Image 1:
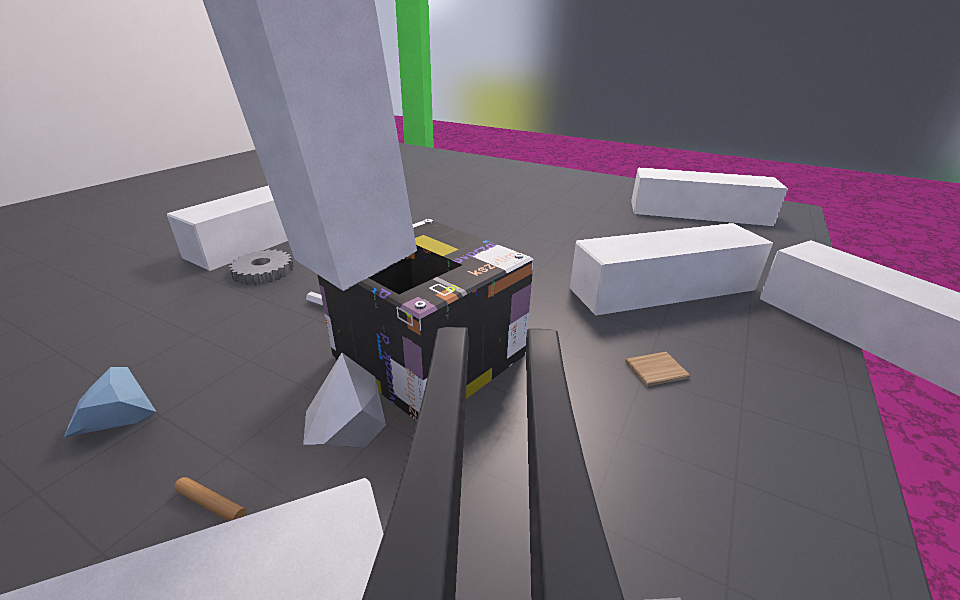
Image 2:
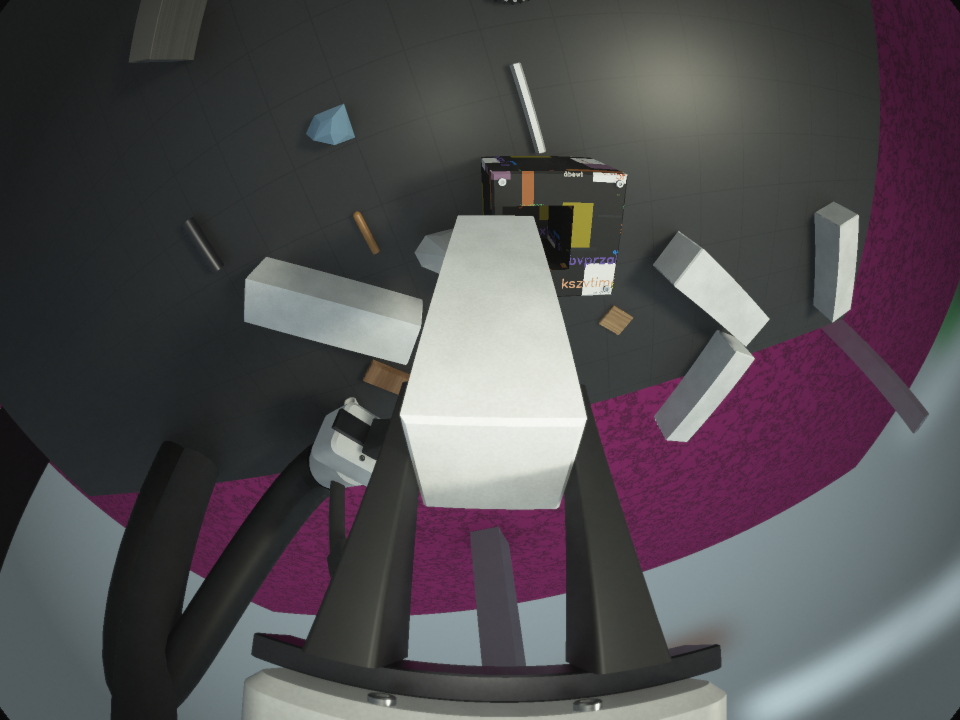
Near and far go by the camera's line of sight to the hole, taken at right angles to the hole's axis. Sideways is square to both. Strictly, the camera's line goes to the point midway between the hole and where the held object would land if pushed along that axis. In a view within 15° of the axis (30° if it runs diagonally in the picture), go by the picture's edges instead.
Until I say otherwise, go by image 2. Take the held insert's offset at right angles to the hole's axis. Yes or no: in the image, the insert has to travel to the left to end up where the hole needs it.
No
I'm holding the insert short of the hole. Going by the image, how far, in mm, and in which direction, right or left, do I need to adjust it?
23 mm, right
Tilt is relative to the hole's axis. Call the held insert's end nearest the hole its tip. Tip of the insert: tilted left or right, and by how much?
Right by 6.5°
